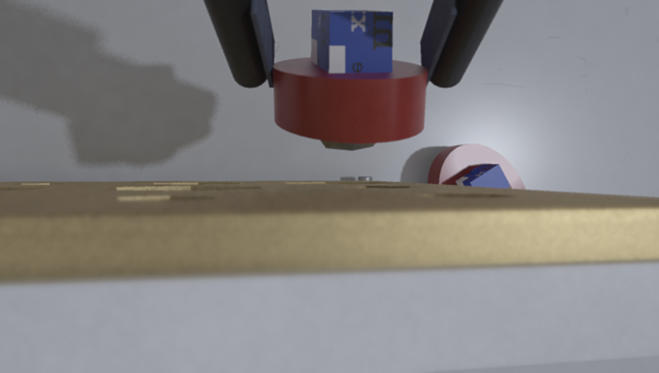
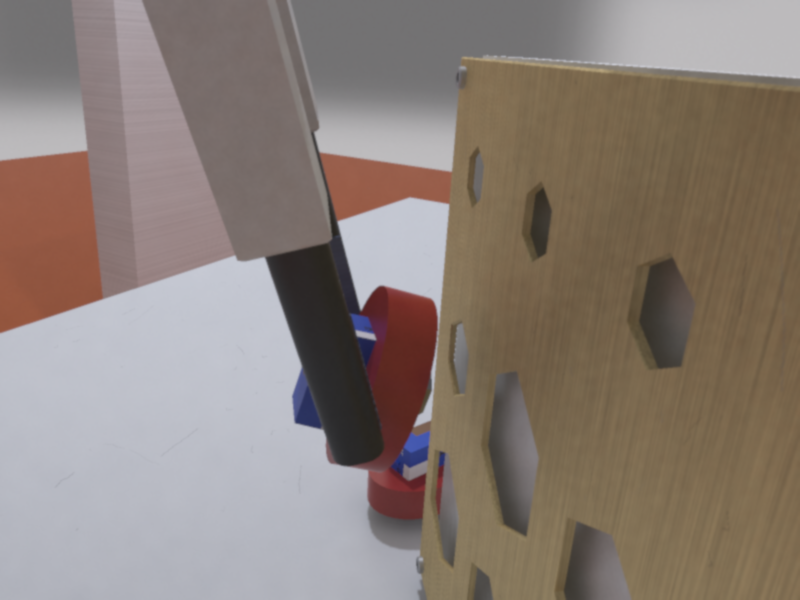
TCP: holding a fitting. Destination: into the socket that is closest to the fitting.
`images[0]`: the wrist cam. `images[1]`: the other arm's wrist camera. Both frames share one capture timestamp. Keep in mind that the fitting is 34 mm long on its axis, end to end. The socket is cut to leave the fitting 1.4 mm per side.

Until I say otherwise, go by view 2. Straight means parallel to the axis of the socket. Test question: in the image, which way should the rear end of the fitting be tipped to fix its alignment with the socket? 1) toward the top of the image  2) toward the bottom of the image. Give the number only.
2
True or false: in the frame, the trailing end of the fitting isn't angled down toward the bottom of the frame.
True
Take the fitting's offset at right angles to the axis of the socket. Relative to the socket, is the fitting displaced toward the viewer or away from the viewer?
Toward the viewer
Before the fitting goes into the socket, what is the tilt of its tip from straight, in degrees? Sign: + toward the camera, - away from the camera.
-10°
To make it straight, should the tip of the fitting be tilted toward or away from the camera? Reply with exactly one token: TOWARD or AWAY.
TOWARD
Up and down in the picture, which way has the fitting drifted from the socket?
Down
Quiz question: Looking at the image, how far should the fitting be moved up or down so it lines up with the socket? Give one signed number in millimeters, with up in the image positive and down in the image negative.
+9 mm
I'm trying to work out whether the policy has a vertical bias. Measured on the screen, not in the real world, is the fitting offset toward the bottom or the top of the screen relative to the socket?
Bottom
